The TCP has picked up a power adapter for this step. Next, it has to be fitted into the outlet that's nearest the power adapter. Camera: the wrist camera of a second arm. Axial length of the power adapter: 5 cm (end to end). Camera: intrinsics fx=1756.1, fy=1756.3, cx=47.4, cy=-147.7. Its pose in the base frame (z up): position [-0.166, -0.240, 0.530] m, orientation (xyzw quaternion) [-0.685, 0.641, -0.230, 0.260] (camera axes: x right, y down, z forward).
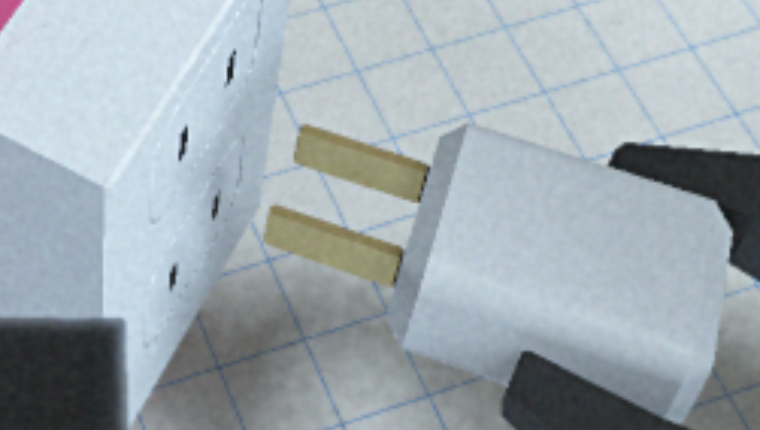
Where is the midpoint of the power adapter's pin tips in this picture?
[281, 181]
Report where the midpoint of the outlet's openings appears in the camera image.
[207, 105]
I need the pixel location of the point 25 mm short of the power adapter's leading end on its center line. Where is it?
[487, 251]
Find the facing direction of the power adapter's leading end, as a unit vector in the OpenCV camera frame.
[-0.93, -0.27, 0.26]
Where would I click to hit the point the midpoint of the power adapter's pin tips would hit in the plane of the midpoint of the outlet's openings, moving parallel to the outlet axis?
[188, 135]
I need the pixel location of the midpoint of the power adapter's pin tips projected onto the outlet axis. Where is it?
[300, 150]
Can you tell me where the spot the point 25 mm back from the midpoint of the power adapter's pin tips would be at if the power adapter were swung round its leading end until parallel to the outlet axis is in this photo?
[476, 278]
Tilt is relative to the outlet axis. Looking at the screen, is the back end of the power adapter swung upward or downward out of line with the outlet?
upward
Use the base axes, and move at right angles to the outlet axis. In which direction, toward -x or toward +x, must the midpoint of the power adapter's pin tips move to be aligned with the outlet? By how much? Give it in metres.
+x, 0.0046 m
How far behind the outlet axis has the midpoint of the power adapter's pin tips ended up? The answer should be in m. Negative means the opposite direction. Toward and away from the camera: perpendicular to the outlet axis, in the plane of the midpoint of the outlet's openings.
-0.0026
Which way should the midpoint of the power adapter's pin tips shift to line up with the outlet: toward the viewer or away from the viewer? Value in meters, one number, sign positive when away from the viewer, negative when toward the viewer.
0.0026
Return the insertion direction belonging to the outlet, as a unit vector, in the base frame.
[0.45, 0.89, 0.00]
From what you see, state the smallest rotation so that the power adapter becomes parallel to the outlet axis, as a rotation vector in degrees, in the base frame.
[0, 0, -9]
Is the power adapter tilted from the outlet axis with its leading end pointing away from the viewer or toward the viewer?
Toward
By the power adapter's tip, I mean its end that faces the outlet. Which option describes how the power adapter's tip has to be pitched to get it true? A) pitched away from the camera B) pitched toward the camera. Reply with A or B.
A
